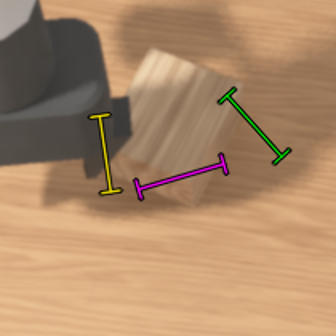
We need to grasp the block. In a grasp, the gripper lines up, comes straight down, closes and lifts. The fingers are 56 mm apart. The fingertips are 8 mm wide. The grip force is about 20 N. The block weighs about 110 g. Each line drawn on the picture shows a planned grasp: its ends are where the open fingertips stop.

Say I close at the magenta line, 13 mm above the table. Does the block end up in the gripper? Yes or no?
No
